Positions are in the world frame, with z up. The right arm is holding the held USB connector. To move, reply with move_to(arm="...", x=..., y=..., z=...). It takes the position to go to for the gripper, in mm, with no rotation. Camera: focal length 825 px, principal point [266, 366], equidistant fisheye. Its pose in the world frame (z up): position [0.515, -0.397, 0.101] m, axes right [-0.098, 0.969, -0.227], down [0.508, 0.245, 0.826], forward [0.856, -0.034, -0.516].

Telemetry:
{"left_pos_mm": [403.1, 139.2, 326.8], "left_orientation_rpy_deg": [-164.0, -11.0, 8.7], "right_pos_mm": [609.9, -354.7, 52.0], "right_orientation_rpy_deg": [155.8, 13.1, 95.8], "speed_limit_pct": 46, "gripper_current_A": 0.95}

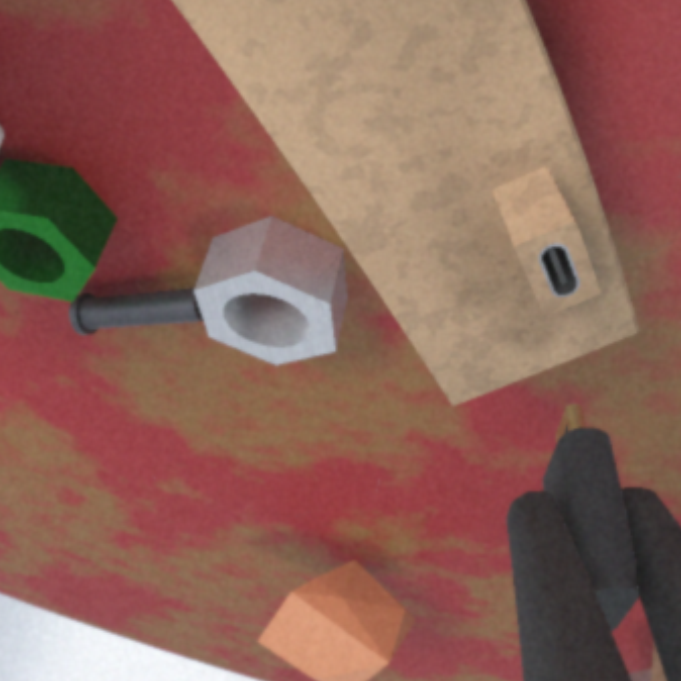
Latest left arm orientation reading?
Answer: [-164.0, -11.0, 8.7]
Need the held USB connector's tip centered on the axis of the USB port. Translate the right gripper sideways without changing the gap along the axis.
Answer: move_to(arm="right", x=583.4, y=-366.6, z=49.9)
